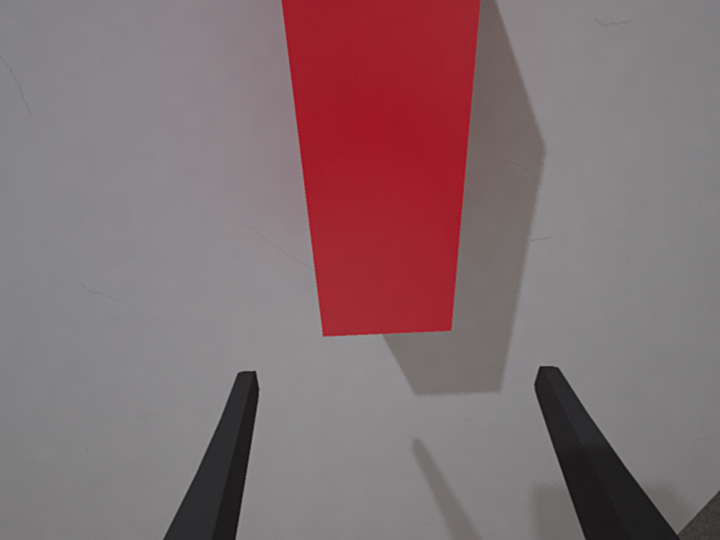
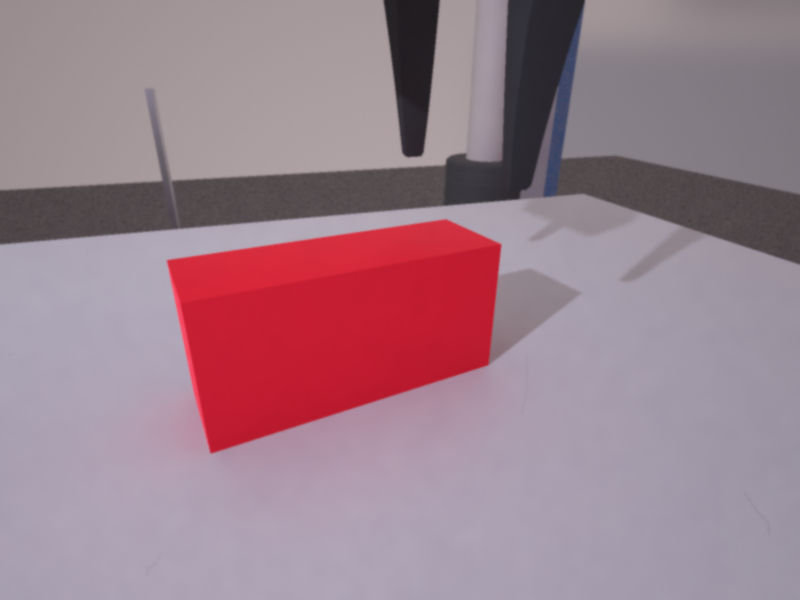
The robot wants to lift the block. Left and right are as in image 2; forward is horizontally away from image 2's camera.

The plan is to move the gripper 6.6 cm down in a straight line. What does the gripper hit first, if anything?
Nothing
